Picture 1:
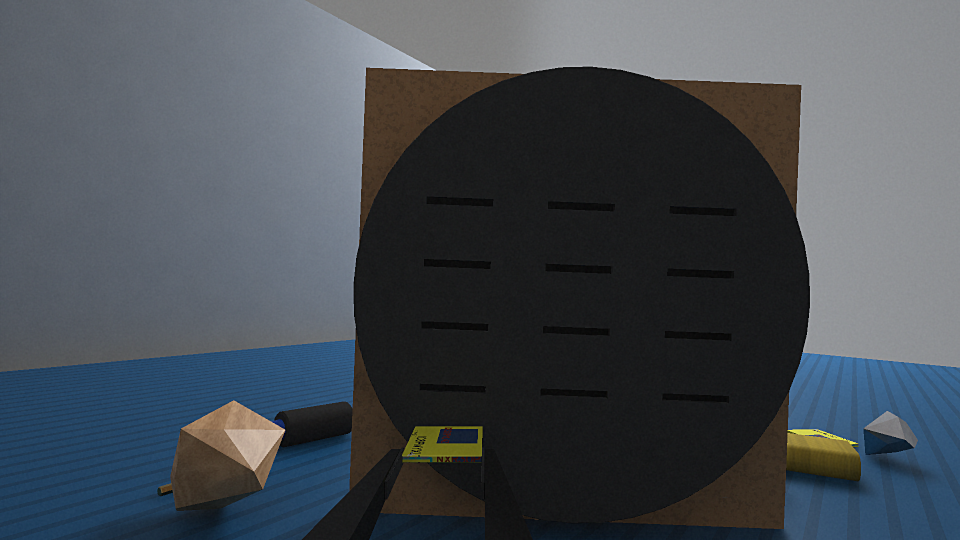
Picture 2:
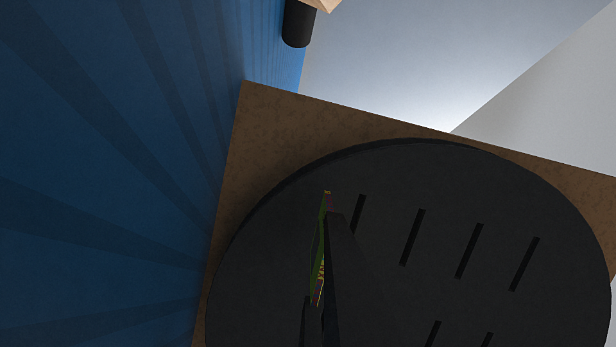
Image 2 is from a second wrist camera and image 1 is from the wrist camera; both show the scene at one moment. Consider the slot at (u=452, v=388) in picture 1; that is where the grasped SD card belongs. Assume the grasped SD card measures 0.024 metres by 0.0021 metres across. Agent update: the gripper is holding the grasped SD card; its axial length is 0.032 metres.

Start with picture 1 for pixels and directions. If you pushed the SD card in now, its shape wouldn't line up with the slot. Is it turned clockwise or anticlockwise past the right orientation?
It's turned anticlockwise past it.
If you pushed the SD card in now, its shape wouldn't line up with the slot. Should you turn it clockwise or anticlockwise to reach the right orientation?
Turn it clockwise.
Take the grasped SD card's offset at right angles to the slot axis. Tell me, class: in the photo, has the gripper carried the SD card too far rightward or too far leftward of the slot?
It has carried it too far leftward.
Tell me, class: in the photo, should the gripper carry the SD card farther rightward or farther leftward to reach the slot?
It should carry it farther rightward.
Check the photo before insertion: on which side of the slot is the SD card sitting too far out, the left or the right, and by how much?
The left, 0.9 mm
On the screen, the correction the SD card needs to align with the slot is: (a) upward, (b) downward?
(a) upward
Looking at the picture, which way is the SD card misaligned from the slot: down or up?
Down
